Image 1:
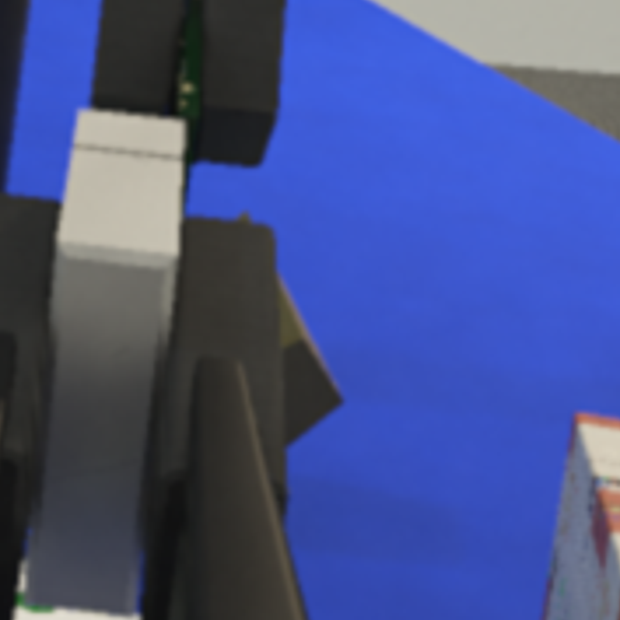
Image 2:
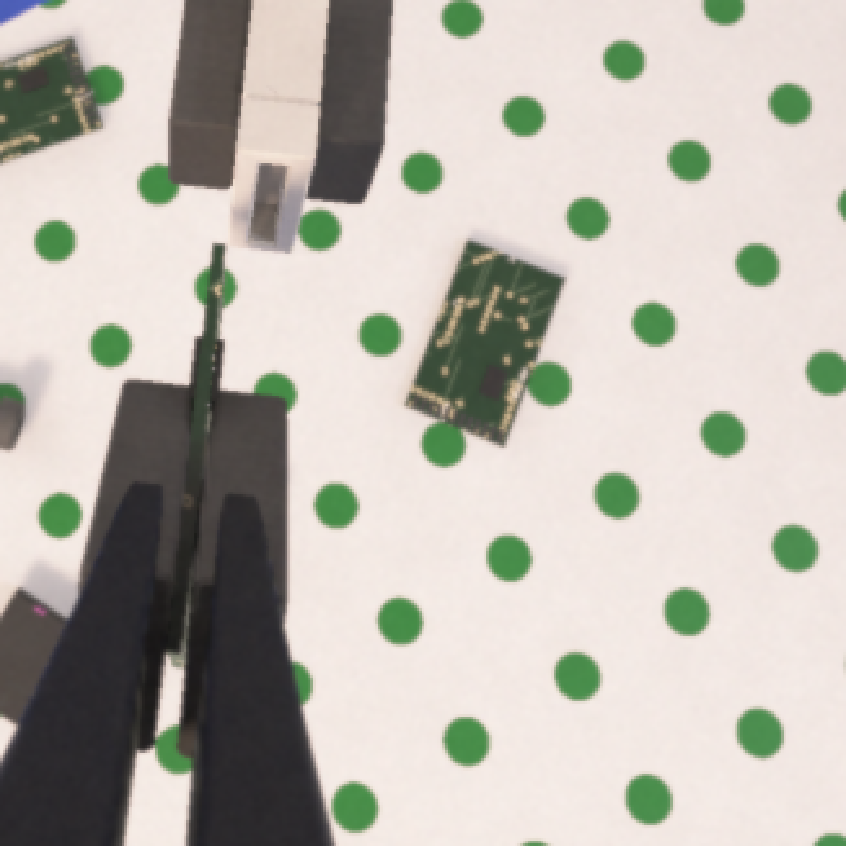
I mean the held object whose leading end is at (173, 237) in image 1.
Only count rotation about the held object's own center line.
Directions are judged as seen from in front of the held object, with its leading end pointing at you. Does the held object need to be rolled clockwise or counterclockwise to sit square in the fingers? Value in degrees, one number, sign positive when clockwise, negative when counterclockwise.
-2

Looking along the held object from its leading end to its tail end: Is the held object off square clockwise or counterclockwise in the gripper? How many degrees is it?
Clockwise, 2°
